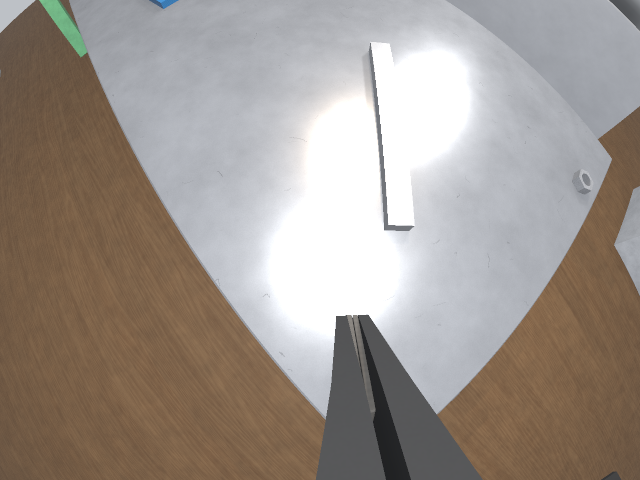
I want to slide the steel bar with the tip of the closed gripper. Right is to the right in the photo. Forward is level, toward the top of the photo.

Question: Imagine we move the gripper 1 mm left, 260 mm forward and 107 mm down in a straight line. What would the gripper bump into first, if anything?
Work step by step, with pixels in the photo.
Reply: Path of the gripper's tip: (350, 329) to (326, 36)
Height above the table: 151 mm to 44 mm
Nothing is in the way.
Answer: Nothing
